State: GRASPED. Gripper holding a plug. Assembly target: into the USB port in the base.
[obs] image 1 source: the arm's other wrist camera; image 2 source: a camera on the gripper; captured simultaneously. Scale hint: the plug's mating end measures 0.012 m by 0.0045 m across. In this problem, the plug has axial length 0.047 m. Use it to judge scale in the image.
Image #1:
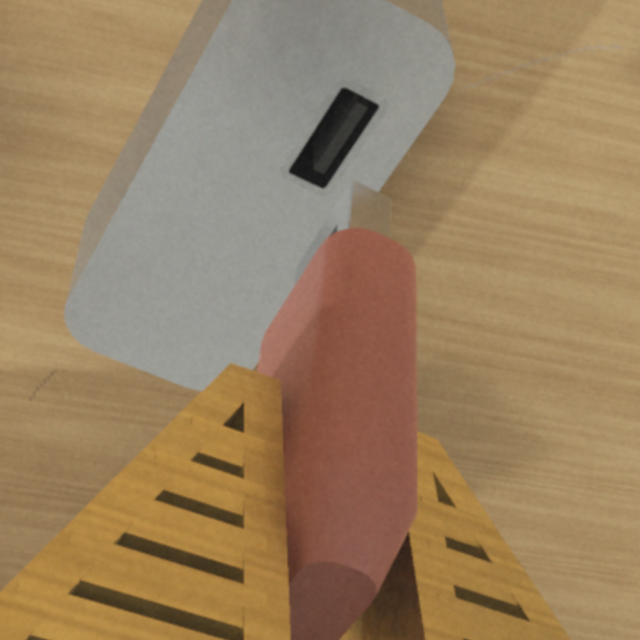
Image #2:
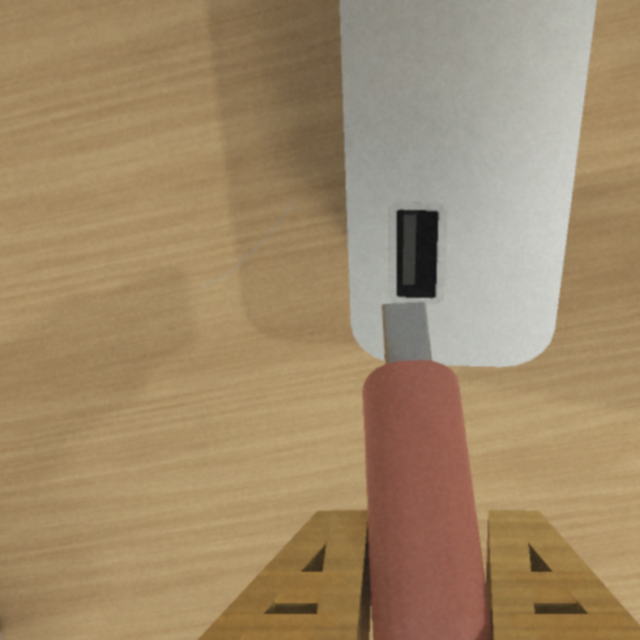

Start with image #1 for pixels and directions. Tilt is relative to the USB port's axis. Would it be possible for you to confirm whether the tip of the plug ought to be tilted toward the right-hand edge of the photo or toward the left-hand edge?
It ought to be tilted toward the left-hand edge.
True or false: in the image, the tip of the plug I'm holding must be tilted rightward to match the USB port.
False
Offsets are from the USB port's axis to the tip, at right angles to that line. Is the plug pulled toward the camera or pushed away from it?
pushed
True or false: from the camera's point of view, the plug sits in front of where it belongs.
False
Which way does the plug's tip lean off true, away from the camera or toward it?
Away
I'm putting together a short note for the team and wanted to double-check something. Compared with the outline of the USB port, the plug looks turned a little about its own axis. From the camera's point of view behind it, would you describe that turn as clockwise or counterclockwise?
Counterclockwise
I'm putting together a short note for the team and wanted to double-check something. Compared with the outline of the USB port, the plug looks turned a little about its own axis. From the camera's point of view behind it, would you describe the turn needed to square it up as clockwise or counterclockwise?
Clockwise
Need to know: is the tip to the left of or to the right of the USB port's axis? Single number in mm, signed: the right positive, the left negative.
0.6
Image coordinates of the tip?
(343, 233)
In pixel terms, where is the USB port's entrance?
(333, 139)
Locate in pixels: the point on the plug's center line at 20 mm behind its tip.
(332, 362)
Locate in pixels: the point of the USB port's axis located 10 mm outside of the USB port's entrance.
(335, 190)
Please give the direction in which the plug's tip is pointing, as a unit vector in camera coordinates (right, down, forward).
[0.05, -0.61, 0.79]
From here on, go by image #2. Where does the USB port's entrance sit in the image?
(416, 255)
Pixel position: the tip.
(405, 347)
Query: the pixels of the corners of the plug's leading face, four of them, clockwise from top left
(381, 302), (426, 300), (427, 388), (385, 390)
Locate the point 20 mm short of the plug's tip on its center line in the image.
(417, 488)
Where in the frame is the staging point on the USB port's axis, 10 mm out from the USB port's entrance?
(414, 309)
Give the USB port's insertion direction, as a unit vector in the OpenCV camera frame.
[0.00, -0.71, 0.70]
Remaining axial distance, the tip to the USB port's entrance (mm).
16.6 mm
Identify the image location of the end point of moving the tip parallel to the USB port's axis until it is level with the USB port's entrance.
(409, 253)
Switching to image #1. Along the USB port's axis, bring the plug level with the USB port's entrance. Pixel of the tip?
(338, 144)
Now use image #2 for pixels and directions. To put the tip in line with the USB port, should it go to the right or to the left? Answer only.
right
